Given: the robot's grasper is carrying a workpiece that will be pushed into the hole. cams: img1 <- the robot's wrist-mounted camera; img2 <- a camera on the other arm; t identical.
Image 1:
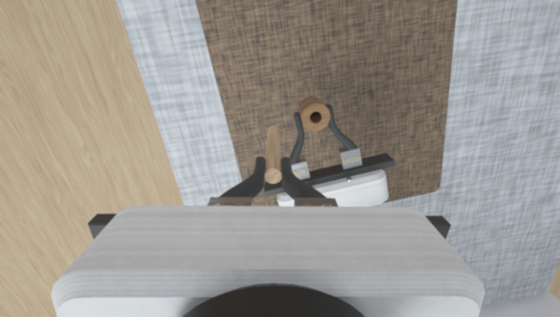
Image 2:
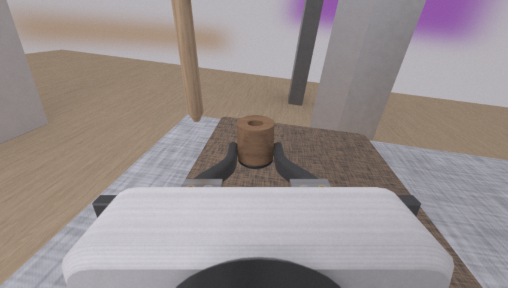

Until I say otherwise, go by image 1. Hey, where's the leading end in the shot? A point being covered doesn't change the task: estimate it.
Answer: (273, 128)

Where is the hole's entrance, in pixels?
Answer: (316, 117)

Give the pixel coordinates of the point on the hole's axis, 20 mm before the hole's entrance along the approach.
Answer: (320, 125)

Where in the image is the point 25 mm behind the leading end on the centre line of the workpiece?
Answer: (273, 139)

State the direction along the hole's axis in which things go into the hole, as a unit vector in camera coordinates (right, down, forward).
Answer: [-0.02, -0.42, 0.91]

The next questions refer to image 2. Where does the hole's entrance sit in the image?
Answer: (255, 122)

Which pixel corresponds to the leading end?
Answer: (196, 120)

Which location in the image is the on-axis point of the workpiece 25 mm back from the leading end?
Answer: (191, 77)

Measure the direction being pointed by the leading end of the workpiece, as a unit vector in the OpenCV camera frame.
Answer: [0.00, 0.88, 0.48]

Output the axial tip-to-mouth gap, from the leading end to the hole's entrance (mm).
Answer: 1

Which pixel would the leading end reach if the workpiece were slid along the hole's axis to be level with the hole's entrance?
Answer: (197, 122)

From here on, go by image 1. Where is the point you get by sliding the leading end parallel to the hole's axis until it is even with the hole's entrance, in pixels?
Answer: (273, 128)

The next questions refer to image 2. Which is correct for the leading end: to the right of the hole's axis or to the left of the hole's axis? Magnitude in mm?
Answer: 34 mm left

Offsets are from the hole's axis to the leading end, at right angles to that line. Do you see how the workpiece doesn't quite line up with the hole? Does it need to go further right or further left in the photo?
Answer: It needs to go further right.

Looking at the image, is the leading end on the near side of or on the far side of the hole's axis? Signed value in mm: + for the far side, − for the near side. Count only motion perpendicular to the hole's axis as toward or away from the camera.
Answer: 5

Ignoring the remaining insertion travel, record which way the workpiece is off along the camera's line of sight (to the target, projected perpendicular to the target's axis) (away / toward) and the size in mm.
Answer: Away, 5 mm

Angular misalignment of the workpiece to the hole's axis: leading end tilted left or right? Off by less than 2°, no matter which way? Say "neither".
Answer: neither

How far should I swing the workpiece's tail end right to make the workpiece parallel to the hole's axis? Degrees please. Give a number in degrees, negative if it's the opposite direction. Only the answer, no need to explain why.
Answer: 0
